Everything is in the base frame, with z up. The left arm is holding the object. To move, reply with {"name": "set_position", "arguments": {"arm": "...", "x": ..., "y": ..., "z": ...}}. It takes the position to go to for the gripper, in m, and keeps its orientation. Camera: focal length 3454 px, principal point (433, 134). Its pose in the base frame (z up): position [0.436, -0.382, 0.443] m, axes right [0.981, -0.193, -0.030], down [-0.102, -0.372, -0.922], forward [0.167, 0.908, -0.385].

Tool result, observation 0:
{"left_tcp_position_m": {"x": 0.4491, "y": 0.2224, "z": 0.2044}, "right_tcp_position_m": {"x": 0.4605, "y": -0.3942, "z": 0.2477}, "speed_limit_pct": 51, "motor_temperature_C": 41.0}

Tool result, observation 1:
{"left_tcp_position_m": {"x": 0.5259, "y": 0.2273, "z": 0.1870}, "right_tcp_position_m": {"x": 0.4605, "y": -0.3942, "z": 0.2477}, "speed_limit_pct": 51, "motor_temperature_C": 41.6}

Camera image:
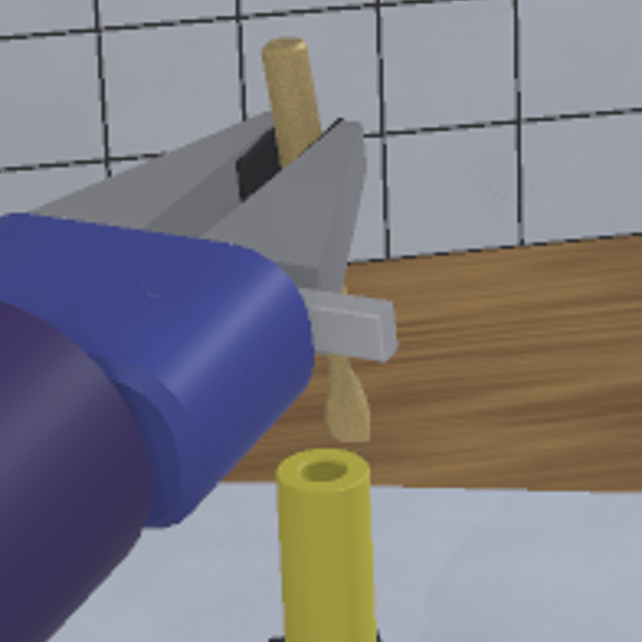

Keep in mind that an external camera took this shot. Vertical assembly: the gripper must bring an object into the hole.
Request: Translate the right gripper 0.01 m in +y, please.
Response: {"name": "set_position", "arguments": {"arm": "right", "x": 0.4605, "y": -0.3842, "z": 0.2477}}
